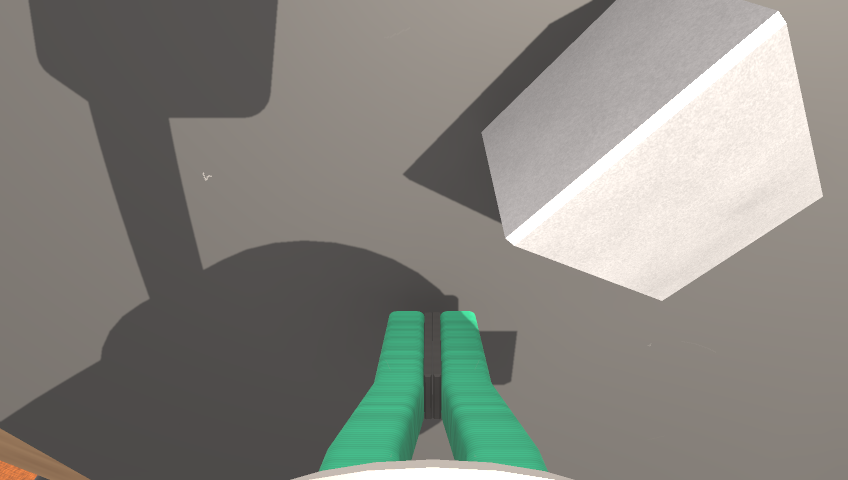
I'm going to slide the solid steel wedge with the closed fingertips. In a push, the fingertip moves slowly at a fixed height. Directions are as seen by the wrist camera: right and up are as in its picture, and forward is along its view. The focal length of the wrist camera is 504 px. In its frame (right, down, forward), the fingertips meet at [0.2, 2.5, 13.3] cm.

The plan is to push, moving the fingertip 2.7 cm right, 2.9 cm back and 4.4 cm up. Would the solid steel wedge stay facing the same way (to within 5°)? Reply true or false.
false

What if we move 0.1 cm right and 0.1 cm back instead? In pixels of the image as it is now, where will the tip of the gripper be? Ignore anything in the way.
[436, 333]
